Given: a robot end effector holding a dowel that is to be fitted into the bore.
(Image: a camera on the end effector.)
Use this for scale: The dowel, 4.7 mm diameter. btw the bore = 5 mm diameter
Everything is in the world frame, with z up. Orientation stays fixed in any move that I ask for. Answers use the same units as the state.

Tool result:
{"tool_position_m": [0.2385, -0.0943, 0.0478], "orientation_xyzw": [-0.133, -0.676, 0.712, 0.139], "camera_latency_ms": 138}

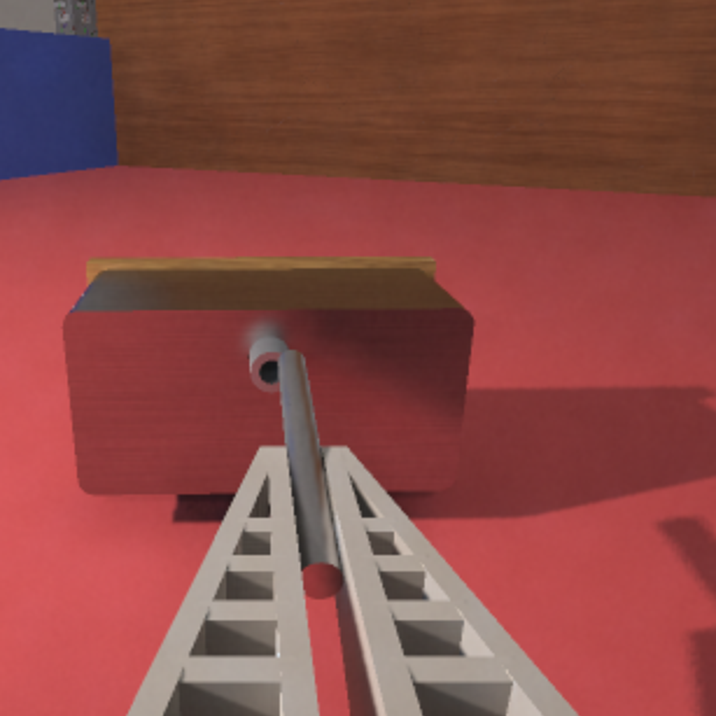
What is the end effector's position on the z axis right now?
0.0478 m
